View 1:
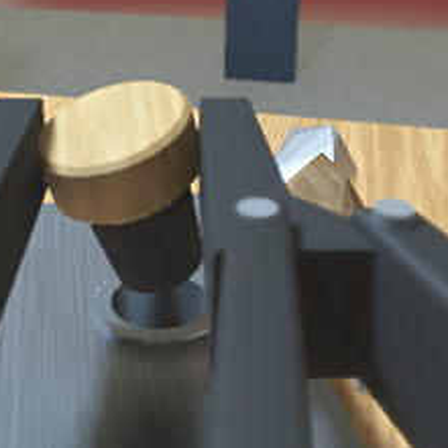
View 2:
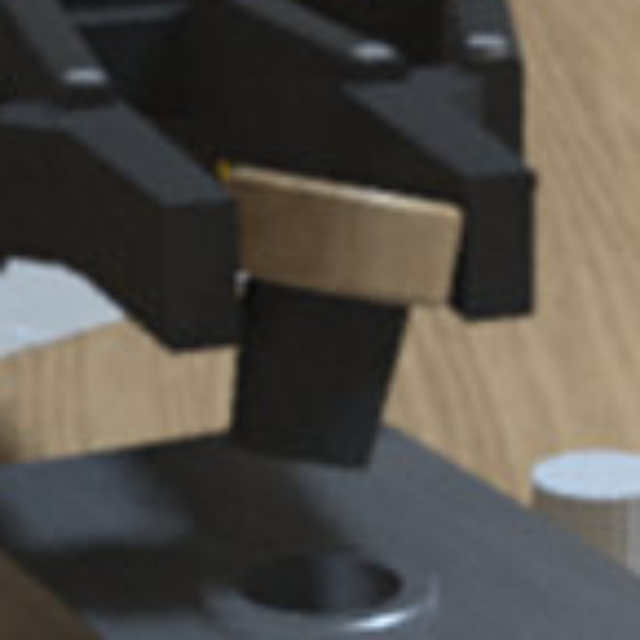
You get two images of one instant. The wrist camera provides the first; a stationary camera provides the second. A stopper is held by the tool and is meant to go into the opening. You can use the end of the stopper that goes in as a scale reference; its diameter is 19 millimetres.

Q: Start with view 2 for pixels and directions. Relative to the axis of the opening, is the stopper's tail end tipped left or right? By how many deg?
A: 11 deg right
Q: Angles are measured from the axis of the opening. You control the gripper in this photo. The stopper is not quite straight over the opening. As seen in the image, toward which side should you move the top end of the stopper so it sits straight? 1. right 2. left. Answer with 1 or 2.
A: 2
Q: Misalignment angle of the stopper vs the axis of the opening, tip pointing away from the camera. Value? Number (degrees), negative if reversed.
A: -15
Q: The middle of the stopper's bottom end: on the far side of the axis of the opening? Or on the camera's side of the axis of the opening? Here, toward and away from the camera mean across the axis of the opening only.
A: Far side
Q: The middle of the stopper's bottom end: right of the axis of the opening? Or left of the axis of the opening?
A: Left
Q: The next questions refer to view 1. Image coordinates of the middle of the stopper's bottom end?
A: (160, 260)
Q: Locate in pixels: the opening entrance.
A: (159, 300)
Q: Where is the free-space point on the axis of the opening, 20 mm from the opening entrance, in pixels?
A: (159, 208)
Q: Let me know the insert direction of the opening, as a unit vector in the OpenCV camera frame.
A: [0.00, 0.94, 0.35]
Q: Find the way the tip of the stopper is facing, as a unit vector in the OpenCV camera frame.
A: [0.26, 0.83, 0.50]
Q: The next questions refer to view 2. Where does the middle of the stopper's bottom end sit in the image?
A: (297, 456)
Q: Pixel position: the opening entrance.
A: (319, 584)
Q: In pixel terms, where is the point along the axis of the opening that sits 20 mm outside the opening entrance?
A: (318, 416)
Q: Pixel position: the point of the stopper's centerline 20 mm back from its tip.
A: (329, 282)
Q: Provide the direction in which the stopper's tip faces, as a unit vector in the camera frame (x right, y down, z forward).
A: [-0.18, 0.97, 0.17]
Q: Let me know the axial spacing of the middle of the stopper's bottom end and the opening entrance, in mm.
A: 13.0
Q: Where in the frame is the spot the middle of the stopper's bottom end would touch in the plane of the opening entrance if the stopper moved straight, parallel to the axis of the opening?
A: (298, 563)
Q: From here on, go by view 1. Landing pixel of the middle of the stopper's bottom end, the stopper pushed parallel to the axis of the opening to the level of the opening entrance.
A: (160, 321)
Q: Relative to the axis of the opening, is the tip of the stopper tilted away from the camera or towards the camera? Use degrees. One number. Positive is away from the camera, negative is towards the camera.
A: 11
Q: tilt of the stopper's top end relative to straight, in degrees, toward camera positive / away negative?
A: +11°
